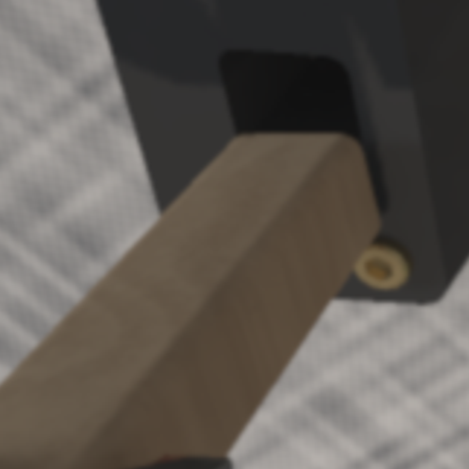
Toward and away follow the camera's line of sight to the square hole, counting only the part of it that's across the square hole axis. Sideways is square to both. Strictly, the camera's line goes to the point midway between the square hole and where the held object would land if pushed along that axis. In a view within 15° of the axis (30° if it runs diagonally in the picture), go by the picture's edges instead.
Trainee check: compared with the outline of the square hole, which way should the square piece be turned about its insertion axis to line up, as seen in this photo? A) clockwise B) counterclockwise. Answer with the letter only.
A
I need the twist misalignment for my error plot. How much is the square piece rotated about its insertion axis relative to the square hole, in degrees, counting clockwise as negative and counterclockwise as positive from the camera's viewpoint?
3°
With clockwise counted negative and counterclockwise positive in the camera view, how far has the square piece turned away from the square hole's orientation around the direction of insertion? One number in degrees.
+3°
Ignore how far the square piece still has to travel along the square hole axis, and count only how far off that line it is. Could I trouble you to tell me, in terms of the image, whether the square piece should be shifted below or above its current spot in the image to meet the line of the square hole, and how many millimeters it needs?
Above, 5.7 mm
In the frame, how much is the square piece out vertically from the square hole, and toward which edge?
5.7 mm, toward the bottom edge
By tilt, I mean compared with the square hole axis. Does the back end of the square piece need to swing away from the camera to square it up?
Yes
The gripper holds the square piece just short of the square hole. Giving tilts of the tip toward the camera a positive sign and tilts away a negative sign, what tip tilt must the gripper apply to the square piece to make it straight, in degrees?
+3°
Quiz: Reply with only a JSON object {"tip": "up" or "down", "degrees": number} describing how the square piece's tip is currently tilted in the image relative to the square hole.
{"tip": "up", "degrees": 3}
